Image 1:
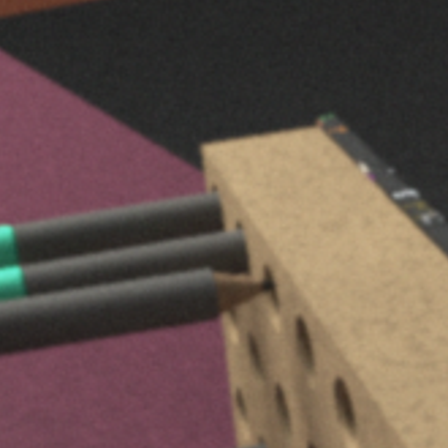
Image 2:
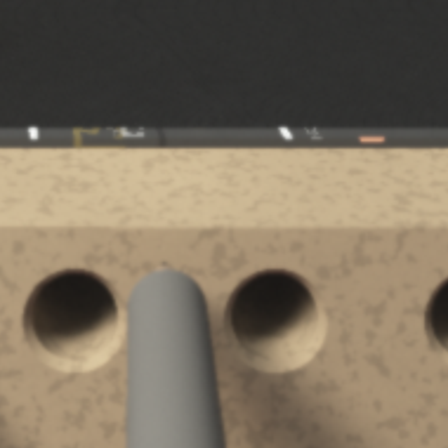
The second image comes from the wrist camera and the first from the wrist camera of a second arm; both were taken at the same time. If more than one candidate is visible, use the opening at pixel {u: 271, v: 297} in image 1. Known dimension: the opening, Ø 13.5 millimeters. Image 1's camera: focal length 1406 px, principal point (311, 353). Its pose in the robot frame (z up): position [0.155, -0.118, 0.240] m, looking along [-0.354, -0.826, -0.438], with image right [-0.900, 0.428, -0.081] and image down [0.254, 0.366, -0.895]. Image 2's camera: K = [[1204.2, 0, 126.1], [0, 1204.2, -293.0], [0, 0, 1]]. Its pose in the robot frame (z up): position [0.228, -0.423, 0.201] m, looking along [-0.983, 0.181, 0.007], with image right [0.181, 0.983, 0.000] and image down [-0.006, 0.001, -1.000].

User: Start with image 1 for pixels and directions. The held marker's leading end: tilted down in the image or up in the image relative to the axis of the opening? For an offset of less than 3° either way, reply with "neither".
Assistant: neither
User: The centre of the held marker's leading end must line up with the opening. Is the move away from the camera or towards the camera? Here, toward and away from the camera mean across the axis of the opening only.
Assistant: away
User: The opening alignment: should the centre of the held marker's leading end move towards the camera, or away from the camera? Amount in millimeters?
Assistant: away, 16.3 mm
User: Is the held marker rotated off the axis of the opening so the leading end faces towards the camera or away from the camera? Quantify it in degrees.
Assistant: 0°
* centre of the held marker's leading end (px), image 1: (275, 284)
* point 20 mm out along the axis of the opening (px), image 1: (187, 313)
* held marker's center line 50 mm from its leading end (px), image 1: (49, 321)
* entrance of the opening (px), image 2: (74, 320)
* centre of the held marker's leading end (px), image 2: (164, 265)
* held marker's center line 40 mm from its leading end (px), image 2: (174, 412)
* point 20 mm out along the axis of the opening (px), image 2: (68, 393)
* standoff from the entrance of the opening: 1.5 mm
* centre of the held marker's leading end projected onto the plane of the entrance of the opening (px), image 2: (164, 261)
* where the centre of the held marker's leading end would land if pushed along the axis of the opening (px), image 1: (282, 283)
